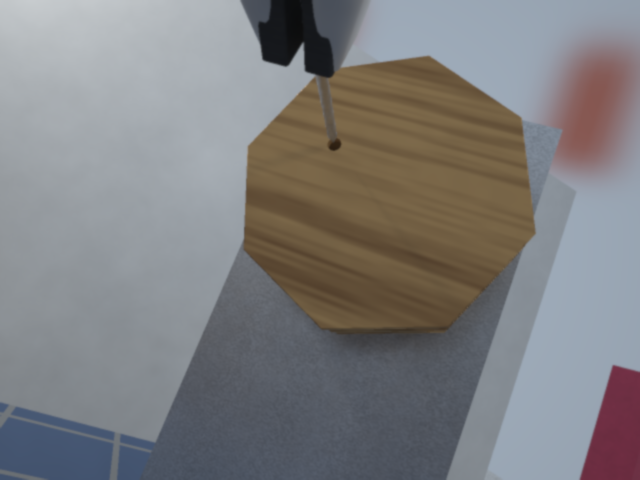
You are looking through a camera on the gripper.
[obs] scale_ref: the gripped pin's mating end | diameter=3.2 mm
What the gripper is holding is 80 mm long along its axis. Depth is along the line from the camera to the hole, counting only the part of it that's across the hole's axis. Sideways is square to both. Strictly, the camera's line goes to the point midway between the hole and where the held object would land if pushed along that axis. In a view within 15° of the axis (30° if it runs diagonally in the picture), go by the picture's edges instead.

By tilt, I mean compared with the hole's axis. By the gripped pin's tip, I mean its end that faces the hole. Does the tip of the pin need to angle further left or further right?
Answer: Further right
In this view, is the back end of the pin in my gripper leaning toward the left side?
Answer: No
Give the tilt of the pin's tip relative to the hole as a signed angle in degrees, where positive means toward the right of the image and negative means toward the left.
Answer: -6°
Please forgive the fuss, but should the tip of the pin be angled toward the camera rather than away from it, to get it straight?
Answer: Yes
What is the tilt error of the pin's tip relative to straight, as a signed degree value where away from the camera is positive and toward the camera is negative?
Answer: +3°
